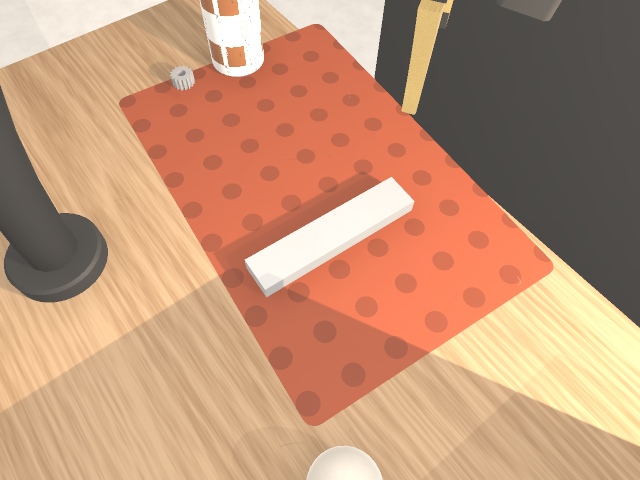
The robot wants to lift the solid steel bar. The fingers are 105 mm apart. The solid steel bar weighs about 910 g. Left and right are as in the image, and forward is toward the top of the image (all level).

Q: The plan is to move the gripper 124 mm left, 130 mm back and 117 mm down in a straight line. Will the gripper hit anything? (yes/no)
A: no
